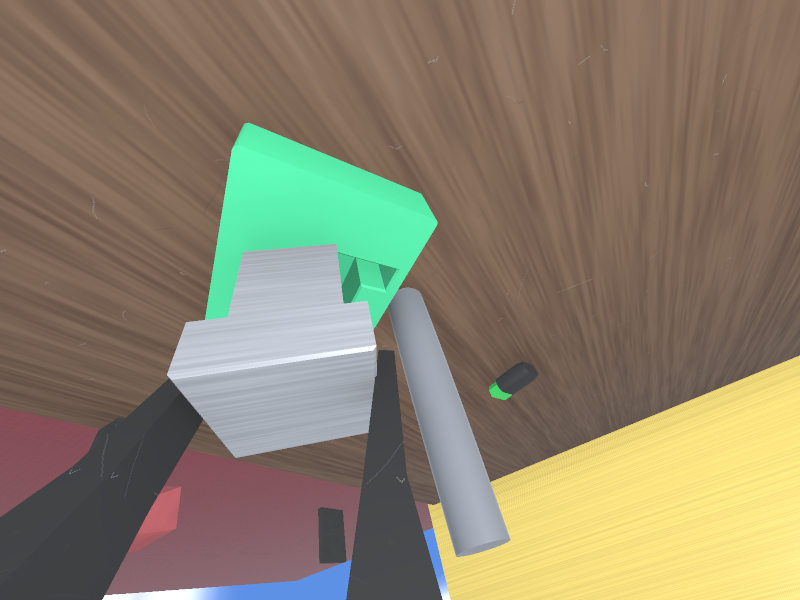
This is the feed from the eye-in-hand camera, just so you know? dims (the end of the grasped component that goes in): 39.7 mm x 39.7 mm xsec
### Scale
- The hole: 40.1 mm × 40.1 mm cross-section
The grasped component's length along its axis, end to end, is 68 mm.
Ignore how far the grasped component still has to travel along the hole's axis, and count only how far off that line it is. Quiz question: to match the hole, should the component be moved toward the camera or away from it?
Away from it
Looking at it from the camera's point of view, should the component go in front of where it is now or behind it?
behind
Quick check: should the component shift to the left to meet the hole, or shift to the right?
It should shift to the right.
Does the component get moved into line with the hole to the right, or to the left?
right
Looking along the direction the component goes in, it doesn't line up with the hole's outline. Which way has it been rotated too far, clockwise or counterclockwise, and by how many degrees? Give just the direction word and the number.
counterclockwise 24.7
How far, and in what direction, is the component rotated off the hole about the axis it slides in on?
24.7 degrees counterclockwise
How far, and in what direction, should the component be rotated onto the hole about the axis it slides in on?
24.7 degrees clockwise
